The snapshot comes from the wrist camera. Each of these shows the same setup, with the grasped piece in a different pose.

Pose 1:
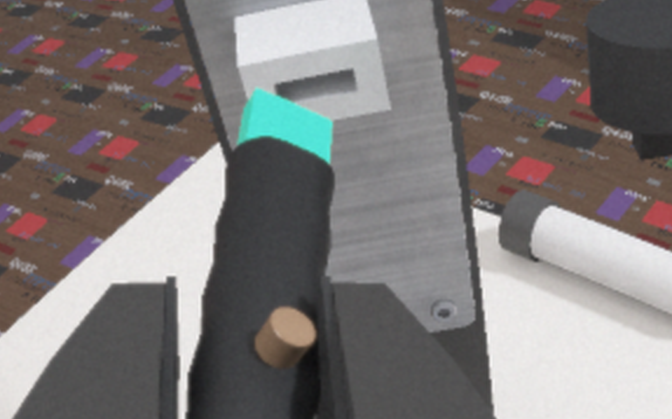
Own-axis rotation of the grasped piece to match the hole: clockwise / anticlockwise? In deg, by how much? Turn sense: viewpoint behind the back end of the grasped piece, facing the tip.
Anticlockwise, 38°
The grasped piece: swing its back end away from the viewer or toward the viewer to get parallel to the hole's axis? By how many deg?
Toward, 1°
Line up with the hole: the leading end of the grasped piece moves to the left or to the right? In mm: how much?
Right, 3.9 mm
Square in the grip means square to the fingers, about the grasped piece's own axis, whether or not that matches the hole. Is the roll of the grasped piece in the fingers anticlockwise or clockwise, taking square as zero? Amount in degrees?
Clockwise, 23°
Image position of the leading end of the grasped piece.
[288, 112]

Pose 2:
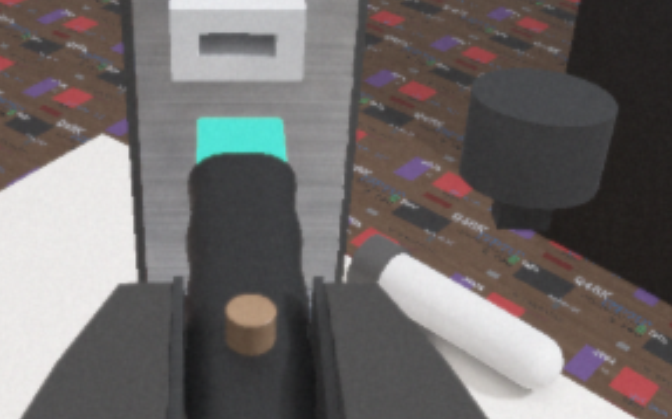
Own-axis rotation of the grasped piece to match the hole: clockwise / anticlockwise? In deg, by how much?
0°
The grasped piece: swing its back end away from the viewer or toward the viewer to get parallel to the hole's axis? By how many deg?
0°
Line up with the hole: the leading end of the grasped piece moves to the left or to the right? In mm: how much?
Right, 0.2 mm
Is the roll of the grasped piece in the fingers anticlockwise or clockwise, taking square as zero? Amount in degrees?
0°
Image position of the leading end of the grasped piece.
[239, 129]

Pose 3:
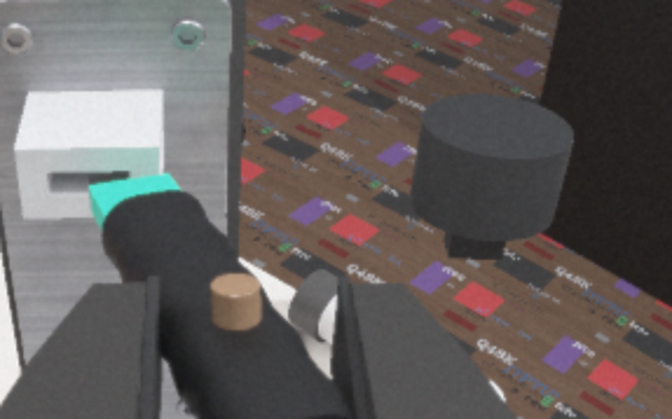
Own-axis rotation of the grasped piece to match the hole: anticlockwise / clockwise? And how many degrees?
Clockwise, 1°
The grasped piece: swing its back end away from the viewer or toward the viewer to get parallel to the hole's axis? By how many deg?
Away, 16°
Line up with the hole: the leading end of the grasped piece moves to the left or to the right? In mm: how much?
Left, 5.2 mm
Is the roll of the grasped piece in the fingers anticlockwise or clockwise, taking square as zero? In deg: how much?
Anticlockwise, 2°
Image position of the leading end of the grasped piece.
[128, 191]

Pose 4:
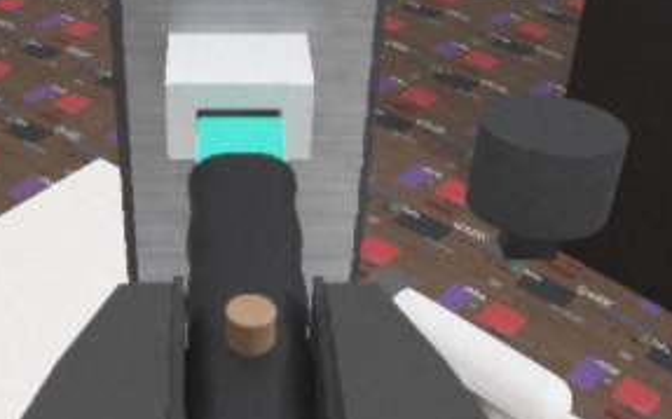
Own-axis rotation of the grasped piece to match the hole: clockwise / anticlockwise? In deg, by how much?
0°
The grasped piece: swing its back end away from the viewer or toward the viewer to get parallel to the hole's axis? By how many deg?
0°
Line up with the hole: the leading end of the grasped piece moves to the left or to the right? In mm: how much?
0.0 mm
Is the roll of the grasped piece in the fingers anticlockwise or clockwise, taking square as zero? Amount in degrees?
0°
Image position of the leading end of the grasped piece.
[239, 129]

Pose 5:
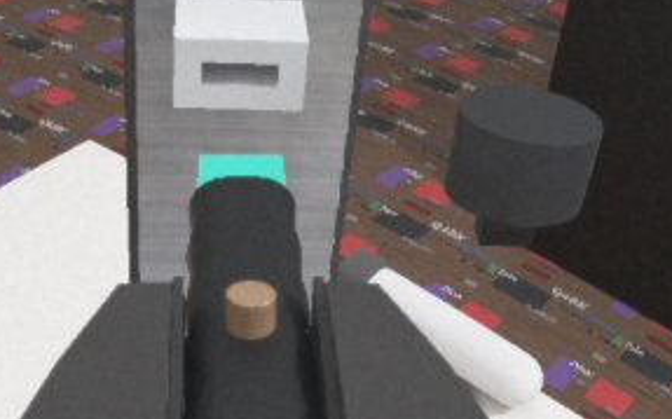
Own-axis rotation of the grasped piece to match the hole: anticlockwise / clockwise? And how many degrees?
Clockwise, 2°
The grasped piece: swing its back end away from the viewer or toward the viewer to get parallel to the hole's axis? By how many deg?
Away, 8°
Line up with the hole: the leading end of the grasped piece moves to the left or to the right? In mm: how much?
Right, 0.5 mm
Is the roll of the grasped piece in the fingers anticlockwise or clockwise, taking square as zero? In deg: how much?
0°
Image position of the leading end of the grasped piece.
[240, 166]

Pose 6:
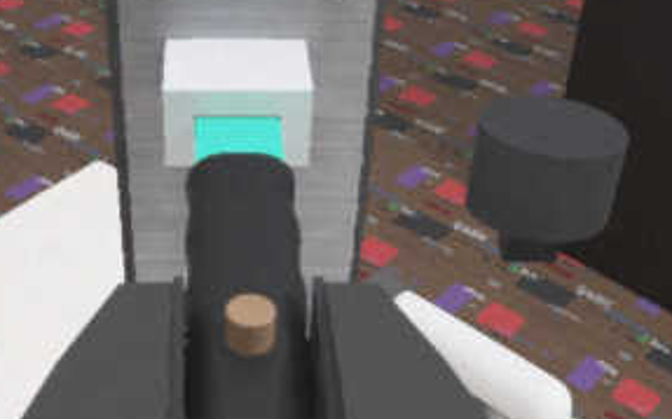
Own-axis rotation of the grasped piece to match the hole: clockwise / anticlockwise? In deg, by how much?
0°
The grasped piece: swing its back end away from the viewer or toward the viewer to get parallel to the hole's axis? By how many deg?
0°
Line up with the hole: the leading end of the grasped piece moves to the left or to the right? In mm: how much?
0.0 mm
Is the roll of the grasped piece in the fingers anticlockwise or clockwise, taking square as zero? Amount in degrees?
0°
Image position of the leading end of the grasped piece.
[237, 129]

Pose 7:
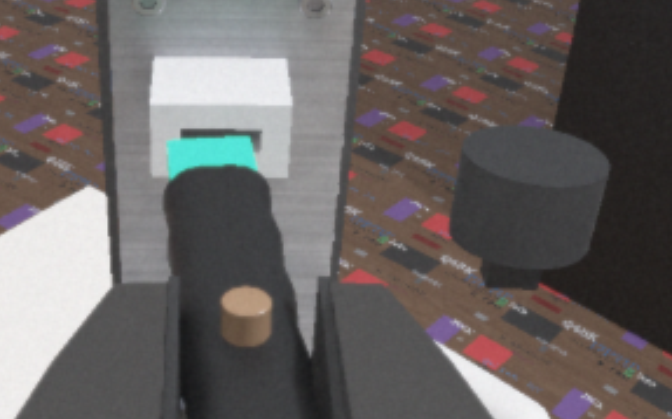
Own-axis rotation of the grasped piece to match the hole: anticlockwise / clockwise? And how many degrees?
Clockwise, 1°
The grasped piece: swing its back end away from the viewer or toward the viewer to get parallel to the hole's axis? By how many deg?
Away, 3°
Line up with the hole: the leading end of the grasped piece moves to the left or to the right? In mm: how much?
Right, 1.6 mm
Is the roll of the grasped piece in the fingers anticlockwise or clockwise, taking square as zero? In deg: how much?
0°
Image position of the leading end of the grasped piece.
[208, 149]

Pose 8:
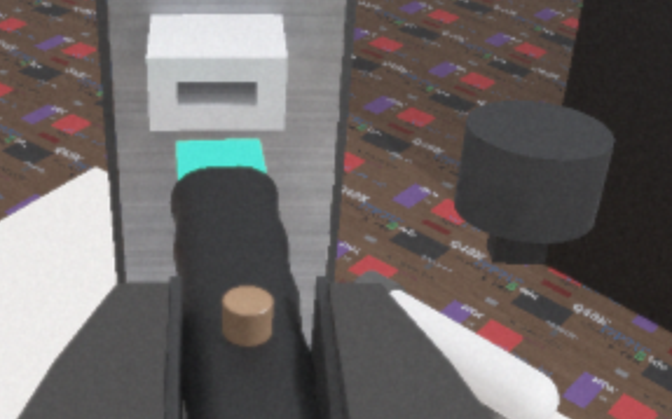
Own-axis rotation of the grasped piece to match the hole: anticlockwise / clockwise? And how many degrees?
0°
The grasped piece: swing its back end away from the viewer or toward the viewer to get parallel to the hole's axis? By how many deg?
Away, 3°
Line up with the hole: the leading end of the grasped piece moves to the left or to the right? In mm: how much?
0.0 mm
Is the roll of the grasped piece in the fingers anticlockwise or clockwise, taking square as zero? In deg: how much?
0°
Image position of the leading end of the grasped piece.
[217, 151]
